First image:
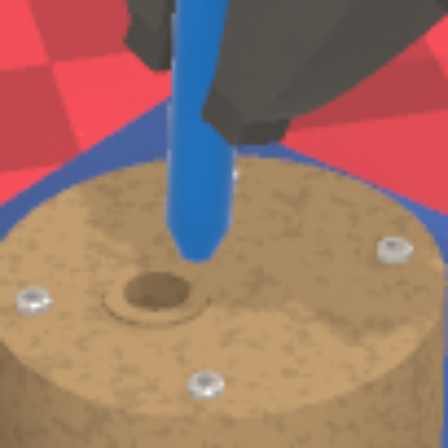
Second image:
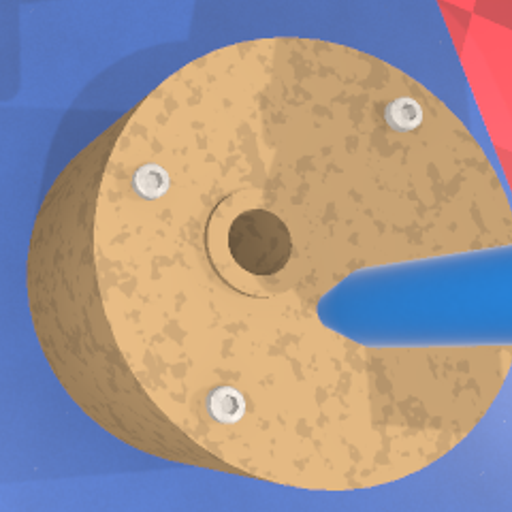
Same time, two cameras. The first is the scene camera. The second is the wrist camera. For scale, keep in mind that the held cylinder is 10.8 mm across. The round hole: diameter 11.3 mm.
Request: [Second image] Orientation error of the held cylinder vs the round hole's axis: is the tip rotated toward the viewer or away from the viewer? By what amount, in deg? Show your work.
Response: If it were straight, the held cylinder would be seen about 39° from end-on
It's seen about 43° from end-on
Its back end leans 43 - 39 = 4° away from the viewer, so its tip points toward the viewer
So: 4° toward
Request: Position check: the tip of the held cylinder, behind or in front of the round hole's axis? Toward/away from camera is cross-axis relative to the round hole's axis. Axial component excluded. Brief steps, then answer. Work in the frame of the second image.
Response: The second image: tip at [333, 310], round hole at [259, 242]
The first image: tip at [196, 253], round hole at [156, 291]
Let g be the gap along the axis, d the offset away from the second image's camera, and s the offset downward in the second image
s ≈ 12.6 mm
In the second image it looks 5.7 mm out along the axis: 0.59 g + 0.8 d - 0.07 s = 5.7
In the first image it looks 6.7 mm across the axis (right is positive): 0.71 d + 0.7 s = 6.7
Solving: g = 15.2 mm, d = -3.0 mm
So: in front
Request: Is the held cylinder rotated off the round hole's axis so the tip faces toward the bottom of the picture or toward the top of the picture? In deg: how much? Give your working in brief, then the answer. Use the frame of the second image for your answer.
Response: Tip at [333, 310]
20 mm back along its center line: [475, 298]
If it were straight, that would be at [466, 292]
The difference has a component of 7.4 px toward the bottom of the picture
At about 9.01 px/mm, that's 7.4 / 9.01 = 0.8 mm
Its back end leans asin(0.8 / 20) = 2° that way, so its tip points toward the top of the picture
So: 2° up
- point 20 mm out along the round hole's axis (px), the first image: [153, 191]
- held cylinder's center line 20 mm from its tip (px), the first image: [202, 148]
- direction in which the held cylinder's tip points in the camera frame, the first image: [0.01, 0.79, 0.61]
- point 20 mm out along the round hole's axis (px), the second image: [353, 212]
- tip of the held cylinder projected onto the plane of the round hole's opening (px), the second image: [264, 320]
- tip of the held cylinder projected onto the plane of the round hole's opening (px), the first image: [198, 328]
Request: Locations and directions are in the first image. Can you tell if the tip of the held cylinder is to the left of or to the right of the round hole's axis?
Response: right
